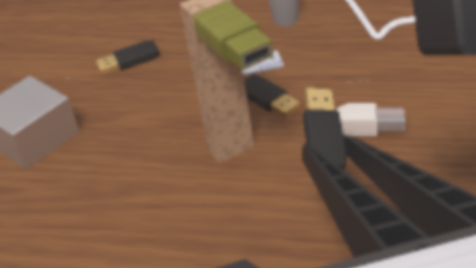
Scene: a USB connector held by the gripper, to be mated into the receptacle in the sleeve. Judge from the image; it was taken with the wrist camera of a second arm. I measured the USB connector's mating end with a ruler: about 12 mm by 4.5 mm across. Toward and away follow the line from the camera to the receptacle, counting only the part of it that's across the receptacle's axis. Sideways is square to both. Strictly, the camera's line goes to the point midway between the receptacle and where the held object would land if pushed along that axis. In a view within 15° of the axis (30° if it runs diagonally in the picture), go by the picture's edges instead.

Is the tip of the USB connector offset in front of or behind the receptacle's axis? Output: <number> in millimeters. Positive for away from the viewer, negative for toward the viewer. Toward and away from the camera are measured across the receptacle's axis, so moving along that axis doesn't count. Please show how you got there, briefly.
Tip at (317, 91), receptacle at (256, 55)
Gap along the axis ≈ 8.9 mm
Pushed straight in, it lands at (306, 82)
Its miss has a component of 55.9 px away from the viewer
Scale that way ≈ 1.53 px/mm
Offset = 55.9 / 1.53 = 36.5 mm
=> 36.5

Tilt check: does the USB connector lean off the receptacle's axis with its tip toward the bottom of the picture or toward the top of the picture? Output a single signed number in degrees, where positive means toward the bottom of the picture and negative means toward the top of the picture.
-34

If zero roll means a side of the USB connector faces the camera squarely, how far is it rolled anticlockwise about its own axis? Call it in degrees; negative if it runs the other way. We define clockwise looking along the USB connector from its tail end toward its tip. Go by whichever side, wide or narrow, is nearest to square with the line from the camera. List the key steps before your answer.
Across its tip, its midline runs from (305, 90) to (330, 92)
Square to the camera, that would run from (305, 93) to (330, 89)
So it's rolled about 21° clockwise
=> -21

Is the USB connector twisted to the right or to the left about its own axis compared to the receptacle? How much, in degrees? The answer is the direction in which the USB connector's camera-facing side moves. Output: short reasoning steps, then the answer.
Across its tip, its midline runs from (305, 90) to (330, 92)
Matched to the receptacle, that would run from (305, 92) to (330, 90)
So it's rolled about 13° to the right
=> 13 degrees right

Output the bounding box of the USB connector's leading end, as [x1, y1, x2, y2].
[304, 87, 331, 95]

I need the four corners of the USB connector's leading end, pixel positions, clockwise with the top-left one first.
(306, 87), (331, 89), (328, 95), (304, 93)

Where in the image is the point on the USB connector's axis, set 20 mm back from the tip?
(323, 128)

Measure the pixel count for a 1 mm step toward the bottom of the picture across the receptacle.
2.2

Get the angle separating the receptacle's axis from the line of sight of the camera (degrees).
43

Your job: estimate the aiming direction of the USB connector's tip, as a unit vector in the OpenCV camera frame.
[-0.05, -0.78, 0.62]

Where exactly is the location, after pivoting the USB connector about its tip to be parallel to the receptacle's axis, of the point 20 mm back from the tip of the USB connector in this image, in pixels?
(343, 112)

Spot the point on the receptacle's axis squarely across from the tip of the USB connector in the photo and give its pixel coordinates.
(267, 64)

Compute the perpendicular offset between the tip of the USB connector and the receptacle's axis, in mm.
36.9
